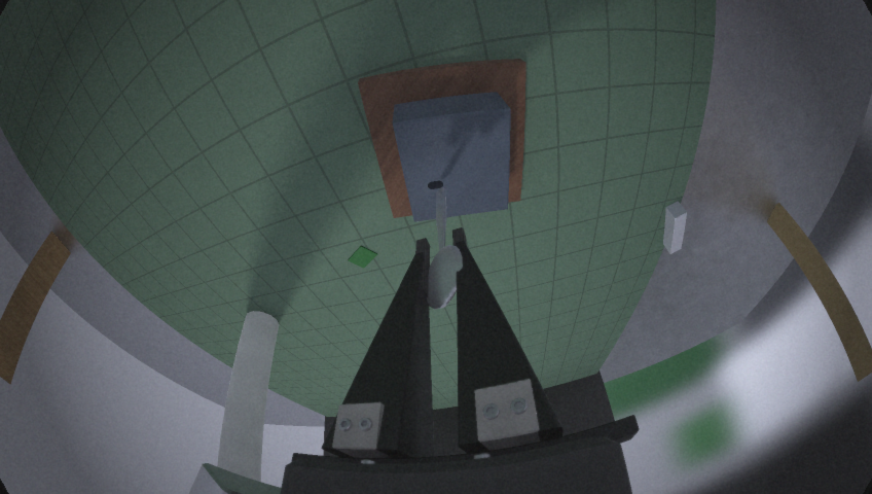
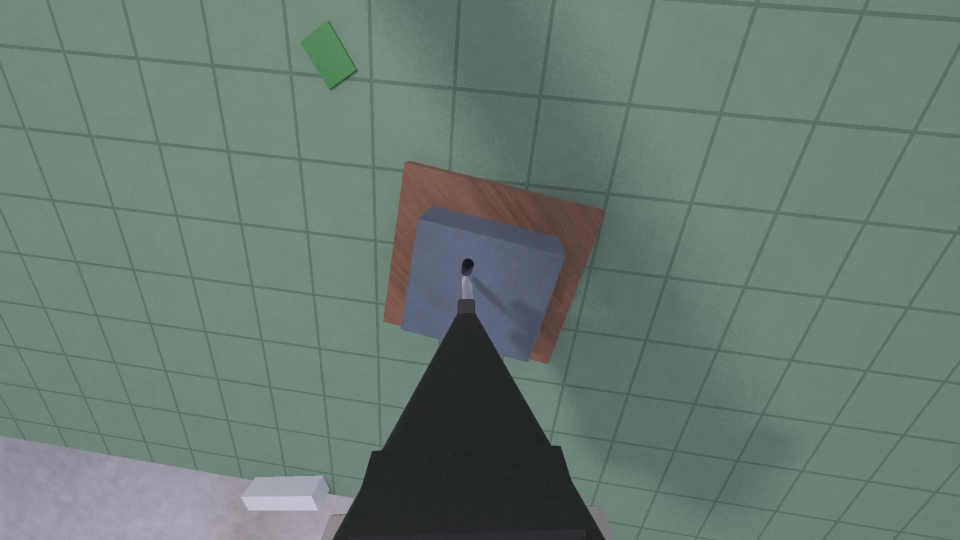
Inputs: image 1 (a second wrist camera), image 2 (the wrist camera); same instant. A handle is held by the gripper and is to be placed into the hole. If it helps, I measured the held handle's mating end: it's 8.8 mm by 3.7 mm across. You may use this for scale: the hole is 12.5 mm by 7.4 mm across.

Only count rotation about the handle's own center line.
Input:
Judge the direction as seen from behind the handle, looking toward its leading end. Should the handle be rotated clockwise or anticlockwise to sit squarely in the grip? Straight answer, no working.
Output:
clockwise
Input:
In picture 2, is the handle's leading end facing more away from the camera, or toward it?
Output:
away
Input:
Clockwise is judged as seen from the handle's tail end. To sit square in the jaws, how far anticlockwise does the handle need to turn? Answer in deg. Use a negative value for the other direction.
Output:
-28
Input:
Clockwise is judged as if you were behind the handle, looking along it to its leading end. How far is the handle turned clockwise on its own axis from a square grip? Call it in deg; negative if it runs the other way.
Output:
-28
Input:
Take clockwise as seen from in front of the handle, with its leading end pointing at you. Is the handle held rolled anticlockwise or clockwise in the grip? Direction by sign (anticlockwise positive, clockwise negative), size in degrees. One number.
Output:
-28
